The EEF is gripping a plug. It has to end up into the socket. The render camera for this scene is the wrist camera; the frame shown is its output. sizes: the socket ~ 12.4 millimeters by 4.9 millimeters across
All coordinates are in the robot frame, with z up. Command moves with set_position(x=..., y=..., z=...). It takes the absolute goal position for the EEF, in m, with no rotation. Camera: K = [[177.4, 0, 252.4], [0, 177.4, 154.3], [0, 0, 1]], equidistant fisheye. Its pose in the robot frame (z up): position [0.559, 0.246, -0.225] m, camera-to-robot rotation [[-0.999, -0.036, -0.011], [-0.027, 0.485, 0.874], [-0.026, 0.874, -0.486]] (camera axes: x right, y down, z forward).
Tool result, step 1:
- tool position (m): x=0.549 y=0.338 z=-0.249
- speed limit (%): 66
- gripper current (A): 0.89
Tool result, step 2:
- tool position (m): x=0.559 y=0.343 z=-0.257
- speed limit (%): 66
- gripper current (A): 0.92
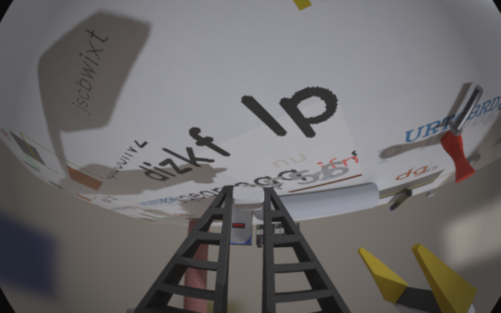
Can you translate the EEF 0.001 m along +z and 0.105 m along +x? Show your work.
Now at x=0.559 y=0.343 z=-0.257
Move by x=0.105 y=0.000 z=0.001
x: 0.559 + 0.105 = 0.664
y: 0.343 + 0.000 = 0.343
z: -0.257 + 0.001 = -0.256
Final answer: set_position(x=0.664, y=0.343, z=-0.256)
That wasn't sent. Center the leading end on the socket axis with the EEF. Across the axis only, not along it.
set_position(x=0.568, y=0.343, z=-0.250)
